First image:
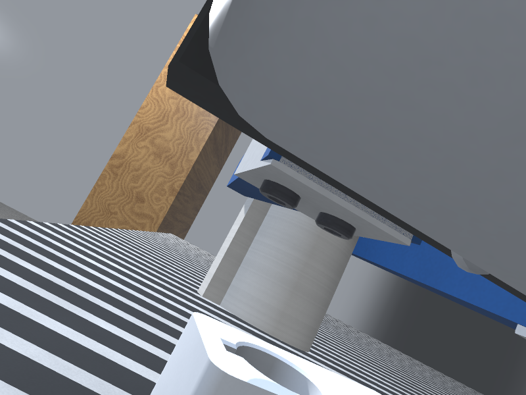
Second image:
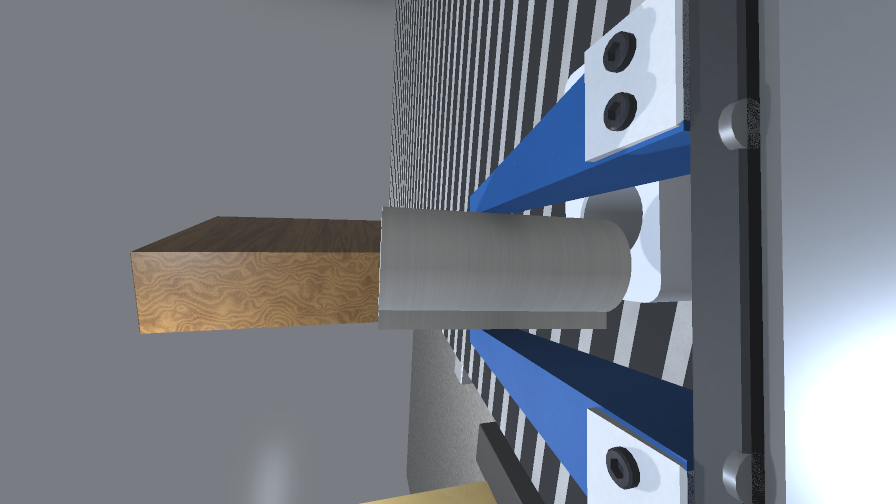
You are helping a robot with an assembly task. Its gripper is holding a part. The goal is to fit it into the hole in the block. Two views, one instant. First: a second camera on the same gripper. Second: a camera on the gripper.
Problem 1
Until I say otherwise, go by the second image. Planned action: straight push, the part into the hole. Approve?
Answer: Not yet. Tilt the part's rear end 6 degrees nearer to the camera, pivoting on its tip. Shift the part 17.1 mm toward the top of the picture and 11.3 mm further from the camera. Then slide it straight in.
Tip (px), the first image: (260, 325)
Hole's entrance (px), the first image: (280, 368)
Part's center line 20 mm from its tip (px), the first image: (289, 264)
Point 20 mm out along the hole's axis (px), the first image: (307, 312)
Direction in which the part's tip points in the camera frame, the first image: [-0.45, 0.86, -0.24]
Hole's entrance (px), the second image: (607, 218)
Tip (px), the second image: (600, 265)
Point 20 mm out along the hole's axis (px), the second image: (561, 216)
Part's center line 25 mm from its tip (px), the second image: (531, 263)
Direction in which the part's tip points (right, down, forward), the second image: [0.98, 0.04, 0.19]
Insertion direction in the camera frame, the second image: [0.96, 0.00, 0.28]
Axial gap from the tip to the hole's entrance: 11.7 mm
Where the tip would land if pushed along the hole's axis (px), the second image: (628, 265)
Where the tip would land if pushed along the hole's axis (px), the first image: (242, 362)
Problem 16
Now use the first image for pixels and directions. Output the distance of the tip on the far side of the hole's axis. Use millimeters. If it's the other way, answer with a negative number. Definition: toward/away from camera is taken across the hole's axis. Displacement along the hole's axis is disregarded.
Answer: -17.0
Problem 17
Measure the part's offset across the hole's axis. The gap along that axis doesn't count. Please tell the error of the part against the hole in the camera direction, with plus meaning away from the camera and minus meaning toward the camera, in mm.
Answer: -17.0 mm
